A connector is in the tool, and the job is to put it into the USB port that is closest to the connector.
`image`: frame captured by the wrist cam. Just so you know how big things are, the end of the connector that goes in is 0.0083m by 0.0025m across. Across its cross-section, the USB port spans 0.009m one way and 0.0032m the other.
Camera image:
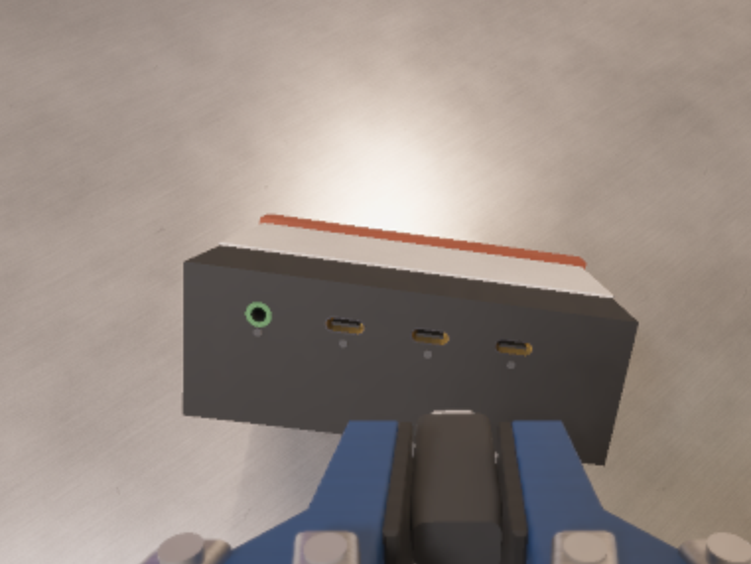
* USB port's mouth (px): [430, 336]
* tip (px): [452, 416]
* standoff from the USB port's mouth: 40.3 mm
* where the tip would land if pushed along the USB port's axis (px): [450, 350]
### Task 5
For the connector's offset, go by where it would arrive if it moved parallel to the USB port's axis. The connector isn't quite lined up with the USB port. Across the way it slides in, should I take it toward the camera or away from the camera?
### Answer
toward
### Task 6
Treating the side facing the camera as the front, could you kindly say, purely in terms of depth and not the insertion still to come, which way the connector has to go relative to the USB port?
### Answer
Toward the front
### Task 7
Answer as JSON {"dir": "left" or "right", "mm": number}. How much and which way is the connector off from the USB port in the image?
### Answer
{"dir": "right", "mm": 5.0}
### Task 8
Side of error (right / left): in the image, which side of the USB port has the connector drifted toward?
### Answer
Right
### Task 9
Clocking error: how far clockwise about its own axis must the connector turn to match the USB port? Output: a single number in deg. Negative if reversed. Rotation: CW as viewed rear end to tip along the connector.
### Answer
8
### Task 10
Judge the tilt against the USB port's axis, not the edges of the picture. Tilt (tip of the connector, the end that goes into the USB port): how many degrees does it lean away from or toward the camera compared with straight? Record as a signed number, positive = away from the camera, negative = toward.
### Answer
-3°
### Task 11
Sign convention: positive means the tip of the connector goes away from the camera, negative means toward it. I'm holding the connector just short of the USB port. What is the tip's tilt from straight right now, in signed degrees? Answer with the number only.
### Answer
-3
